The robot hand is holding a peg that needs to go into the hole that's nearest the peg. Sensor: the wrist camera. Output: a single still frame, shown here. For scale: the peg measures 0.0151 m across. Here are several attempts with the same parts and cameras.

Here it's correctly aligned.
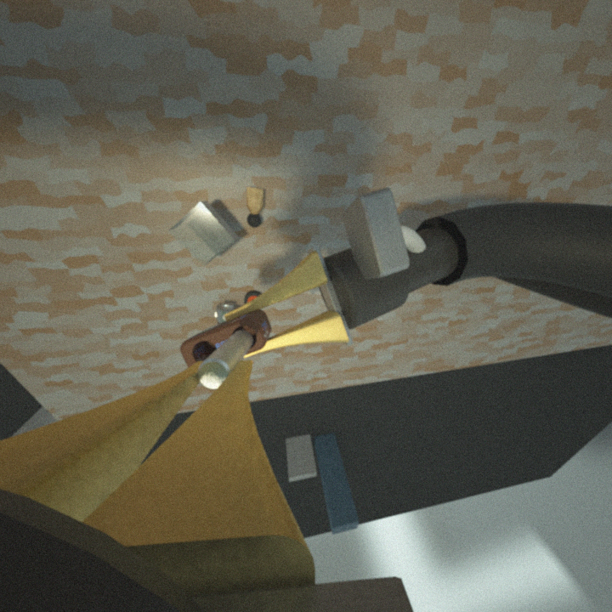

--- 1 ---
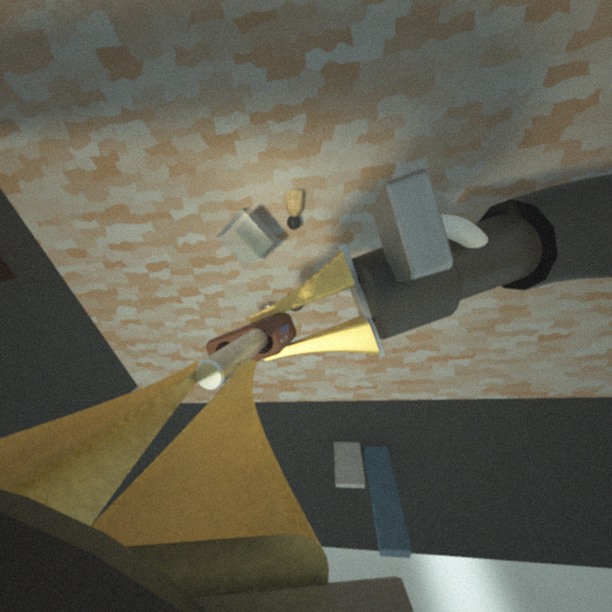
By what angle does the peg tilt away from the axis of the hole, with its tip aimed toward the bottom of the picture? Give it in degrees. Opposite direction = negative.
-2
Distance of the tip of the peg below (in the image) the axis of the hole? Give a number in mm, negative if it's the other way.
-3
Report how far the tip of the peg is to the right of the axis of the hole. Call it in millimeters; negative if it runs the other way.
-1
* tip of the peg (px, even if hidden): (258, 338)
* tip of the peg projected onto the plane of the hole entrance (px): (259, 337)

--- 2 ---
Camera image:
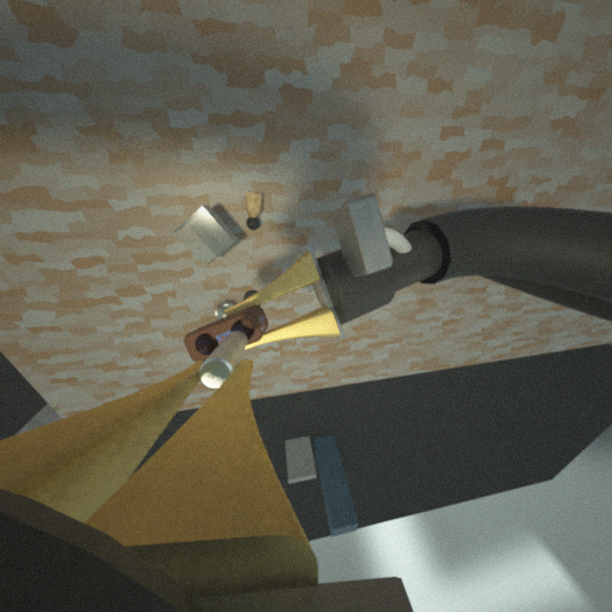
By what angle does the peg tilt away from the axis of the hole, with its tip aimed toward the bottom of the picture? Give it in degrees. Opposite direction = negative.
0
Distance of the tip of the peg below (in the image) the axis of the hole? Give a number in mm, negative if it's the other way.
3
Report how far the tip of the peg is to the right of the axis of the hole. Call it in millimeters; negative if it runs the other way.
1
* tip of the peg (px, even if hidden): (237, 340)
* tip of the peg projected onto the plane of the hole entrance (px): (243, 334)

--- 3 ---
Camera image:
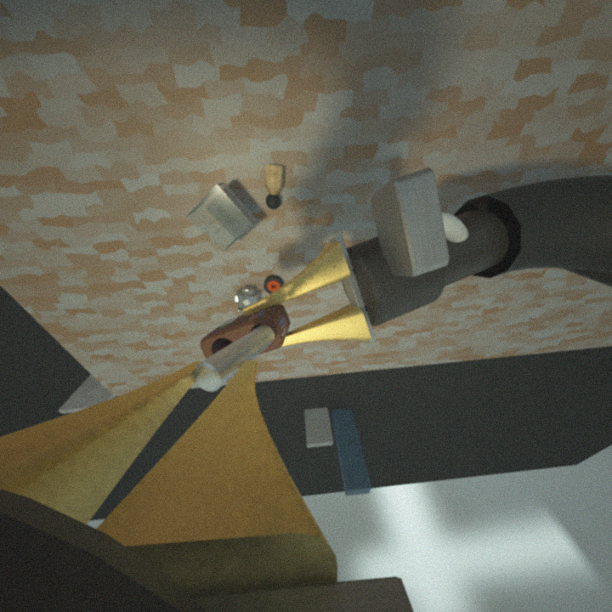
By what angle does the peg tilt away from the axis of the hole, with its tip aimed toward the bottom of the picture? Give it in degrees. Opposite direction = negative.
0
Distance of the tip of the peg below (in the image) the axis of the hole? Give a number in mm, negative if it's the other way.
-2
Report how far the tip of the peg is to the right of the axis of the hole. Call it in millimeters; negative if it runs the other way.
4
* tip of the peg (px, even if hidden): (265, 334)
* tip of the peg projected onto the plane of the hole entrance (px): (266, 333)

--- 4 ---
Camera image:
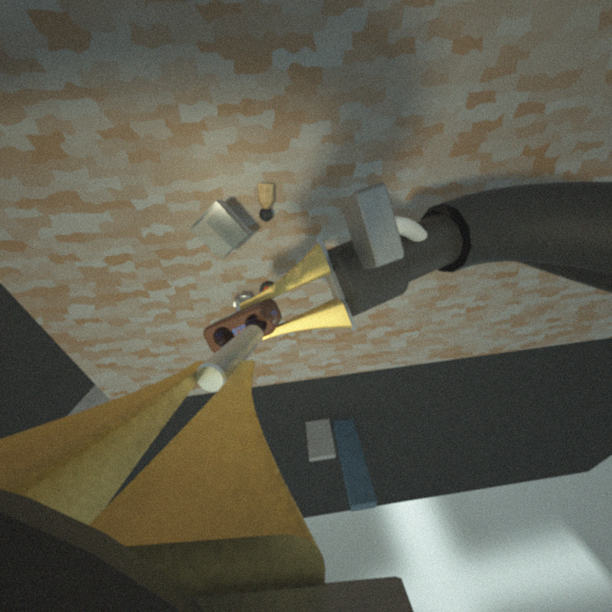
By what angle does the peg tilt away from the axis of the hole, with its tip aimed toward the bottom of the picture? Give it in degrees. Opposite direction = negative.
-3
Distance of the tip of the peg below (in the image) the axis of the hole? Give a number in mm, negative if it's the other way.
0
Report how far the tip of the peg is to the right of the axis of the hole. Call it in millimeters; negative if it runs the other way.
6
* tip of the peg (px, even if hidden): (253, 334)
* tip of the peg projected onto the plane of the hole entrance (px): (262, 323)
